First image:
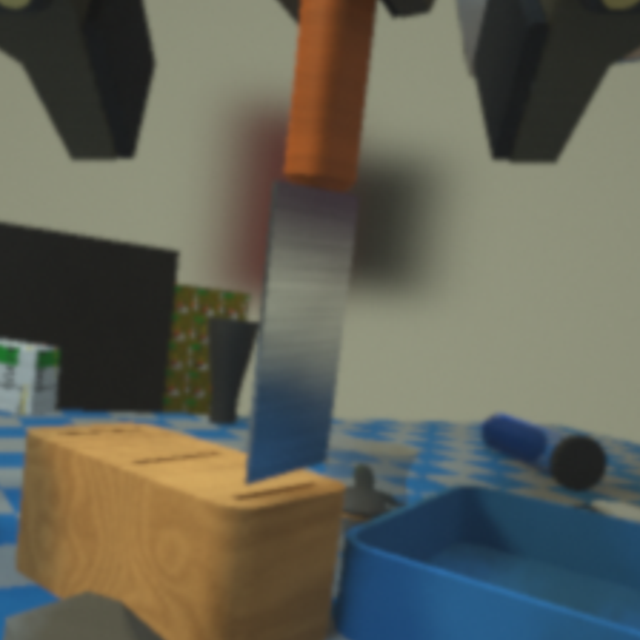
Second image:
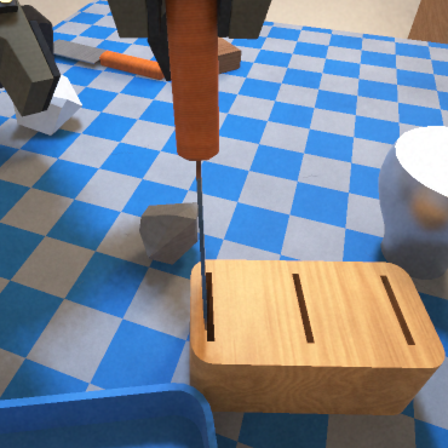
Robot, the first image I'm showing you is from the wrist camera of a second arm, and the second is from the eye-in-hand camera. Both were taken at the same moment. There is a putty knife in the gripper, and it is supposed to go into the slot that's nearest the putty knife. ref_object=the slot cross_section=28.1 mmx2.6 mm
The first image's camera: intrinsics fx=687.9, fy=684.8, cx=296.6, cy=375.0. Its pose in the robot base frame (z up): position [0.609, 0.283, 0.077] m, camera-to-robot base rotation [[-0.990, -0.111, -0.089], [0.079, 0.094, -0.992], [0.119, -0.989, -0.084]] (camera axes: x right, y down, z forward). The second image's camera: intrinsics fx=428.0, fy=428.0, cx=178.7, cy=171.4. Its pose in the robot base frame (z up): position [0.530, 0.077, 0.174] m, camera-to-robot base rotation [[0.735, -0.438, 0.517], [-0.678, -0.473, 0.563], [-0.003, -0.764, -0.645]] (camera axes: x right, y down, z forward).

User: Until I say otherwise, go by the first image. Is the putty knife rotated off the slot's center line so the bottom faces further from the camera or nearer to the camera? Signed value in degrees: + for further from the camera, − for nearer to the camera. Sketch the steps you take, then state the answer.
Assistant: If it were straight, the putty knife would be seen about 77° from end-on
It's seen about 70° from end-on
Its top leans 77 - 70 = 7° nearer to the camera, so its bottom points further from the camera
Answer: 7

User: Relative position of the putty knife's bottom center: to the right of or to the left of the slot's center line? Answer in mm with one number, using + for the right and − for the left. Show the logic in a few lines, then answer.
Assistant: Bottom at (287, 472), slot at (279, 490)
Gap along the axis ≈ 4.5 mm
Pushed straight in, it lands at (285, 492)
Its miss has a component of 6.7 px to the right
Scale that way ≈ 4.51 px/mm
Offset = 6.7 / 4.51 = 1.5 mm
Answer: 1.5

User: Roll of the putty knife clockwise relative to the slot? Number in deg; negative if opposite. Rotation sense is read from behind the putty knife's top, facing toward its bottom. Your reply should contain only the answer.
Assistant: 0
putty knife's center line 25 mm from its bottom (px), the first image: (300, 362)
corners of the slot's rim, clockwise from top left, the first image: (230, 497), (313, 482), (321, 484), (239, 500)
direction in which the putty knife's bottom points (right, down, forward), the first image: [-0.11, 0.97, 0.20]
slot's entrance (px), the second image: (209, 304)
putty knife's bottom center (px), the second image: (205, 297)
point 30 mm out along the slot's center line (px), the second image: (213, 250)
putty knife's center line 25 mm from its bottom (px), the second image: (202, 246)
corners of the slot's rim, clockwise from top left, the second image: (205, 272), (211, 272), (214, 341), (207, 341)
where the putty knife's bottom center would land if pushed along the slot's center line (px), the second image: (204, 304)

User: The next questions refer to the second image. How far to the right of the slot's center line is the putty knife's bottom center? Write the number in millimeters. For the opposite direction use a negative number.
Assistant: -1.8
